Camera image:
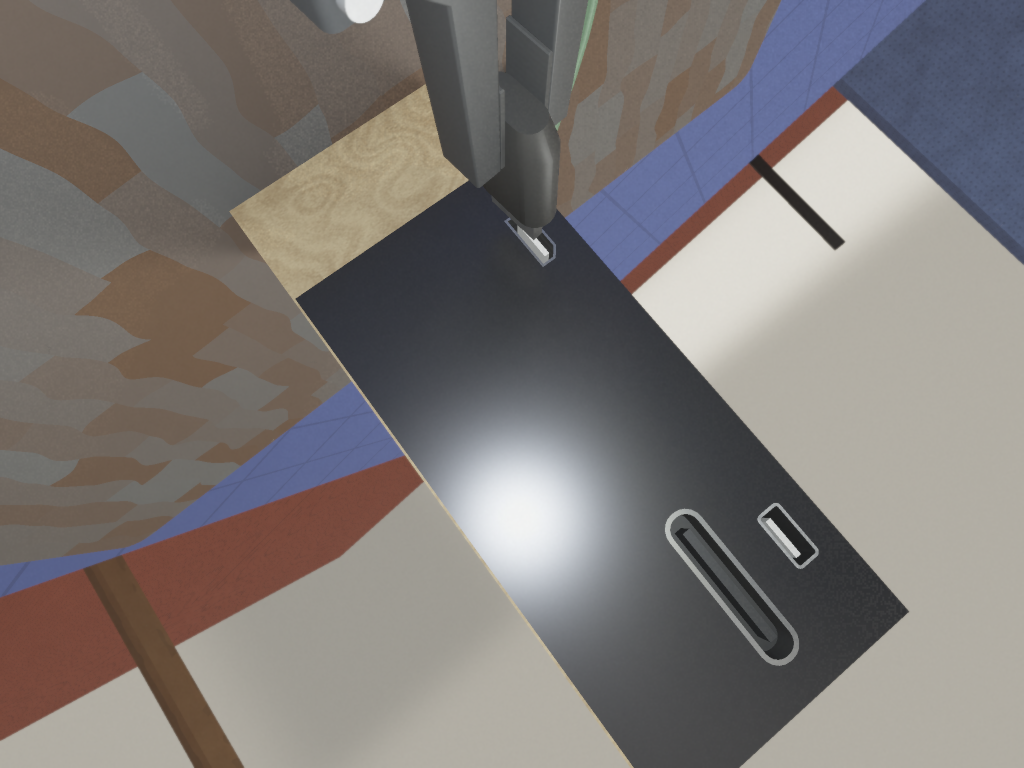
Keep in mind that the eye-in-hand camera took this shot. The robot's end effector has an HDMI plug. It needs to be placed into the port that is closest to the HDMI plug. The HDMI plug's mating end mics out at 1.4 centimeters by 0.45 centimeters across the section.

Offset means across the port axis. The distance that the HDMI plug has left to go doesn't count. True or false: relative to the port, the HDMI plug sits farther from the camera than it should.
True
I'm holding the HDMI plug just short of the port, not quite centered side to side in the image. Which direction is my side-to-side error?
Leftward.
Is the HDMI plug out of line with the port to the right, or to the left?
left
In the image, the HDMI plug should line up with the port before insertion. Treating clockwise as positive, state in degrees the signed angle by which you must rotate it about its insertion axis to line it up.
+6.1°
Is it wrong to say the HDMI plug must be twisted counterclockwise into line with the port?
Yes
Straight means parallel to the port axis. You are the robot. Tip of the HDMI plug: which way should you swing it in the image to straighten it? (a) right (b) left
b
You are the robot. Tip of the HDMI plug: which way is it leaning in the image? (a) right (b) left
a
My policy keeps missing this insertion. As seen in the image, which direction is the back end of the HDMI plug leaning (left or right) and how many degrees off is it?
Left, 1.6 degrees
